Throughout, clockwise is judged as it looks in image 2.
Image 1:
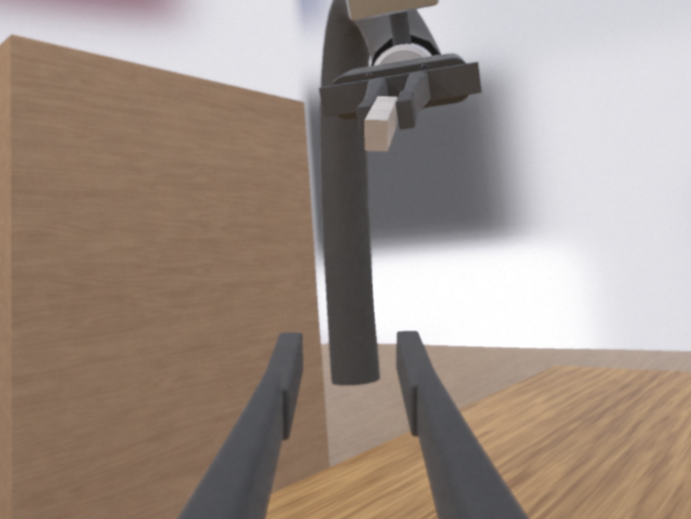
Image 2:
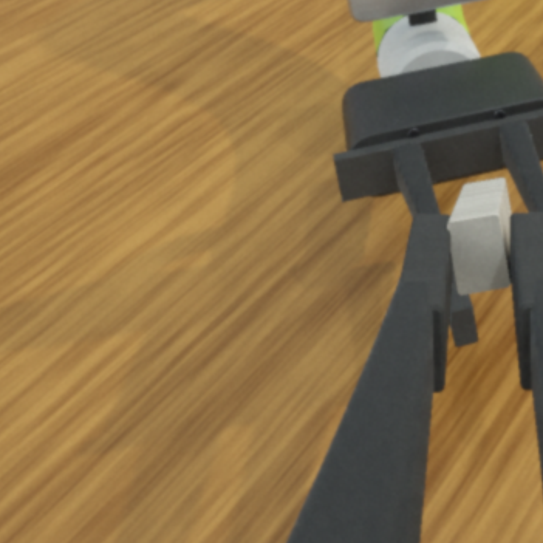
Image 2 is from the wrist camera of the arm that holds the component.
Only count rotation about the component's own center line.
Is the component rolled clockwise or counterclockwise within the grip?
counterclockwise

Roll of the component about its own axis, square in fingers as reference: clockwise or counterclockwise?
counterclockwise
